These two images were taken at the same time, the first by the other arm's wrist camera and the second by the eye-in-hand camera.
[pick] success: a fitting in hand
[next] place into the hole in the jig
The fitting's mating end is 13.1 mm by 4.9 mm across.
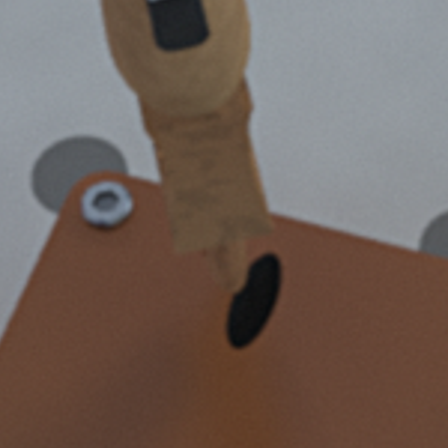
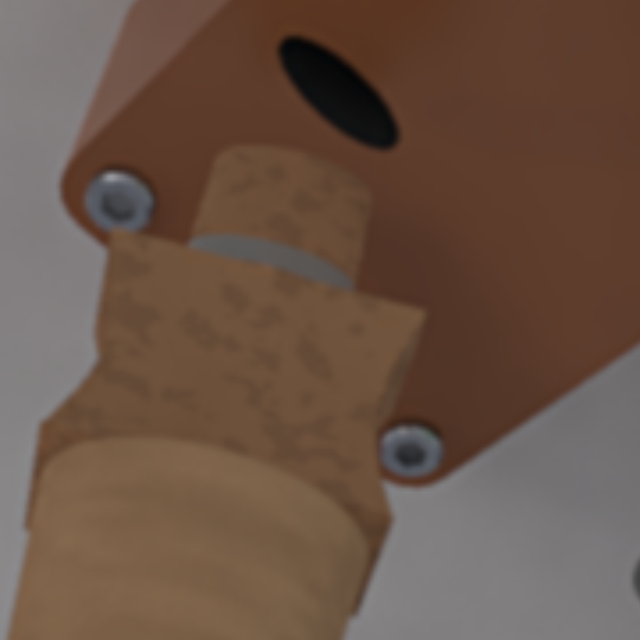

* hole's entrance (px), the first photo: (254, 300)
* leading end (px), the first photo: (224, 246)
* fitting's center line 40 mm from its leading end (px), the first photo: (178, 30)
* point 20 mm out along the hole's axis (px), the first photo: (245, 210)
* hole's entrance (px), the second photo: (339, 94)
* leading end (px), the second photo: (295, 176)
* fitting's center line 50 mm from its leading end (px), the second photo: (178, 619)
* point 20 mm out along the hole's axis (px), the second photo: (312, 223)
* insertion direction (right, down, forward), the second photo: [0.15, -0.72, 0.68]
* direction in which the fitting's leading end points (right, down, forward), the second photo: [0.18, -0.74, 0.65]
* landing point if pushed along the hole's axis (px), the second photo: (309, 115)
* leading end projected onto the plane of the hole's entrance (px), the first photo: (229, 289)
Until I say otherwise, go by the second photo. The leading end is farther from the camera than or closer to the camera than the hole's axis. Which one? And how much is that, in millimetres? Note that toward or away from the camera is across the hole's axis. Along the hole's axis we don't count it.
farther, 2.5 mm
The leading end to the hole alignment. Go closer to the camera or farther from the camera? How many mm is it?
closer, 2.5 mm
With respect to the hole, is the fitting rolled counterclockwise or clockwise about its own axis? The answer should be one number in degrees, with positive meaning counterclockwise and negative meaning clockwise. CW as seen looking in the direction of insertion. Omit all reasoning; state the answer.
30
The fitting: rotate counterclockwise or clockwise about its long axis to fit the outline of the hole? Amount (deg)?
clockwise, 30°
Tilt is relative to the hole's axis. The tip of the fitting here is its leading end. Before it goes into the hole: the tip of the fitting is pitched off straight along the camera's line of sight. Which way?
Toward the lens
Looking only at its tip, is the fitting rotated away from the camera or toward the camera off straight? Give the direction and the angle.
Toward the camera, 2°
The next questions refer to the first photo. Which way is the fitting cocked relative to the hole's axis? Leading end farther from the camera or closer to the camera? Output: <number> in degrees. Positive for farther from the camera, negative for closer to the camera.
-1
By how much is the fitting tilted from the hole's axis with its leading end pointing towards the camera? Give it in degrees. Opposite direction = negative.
1
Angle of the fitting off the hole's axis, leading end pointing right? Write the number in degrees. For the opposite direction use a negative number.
3
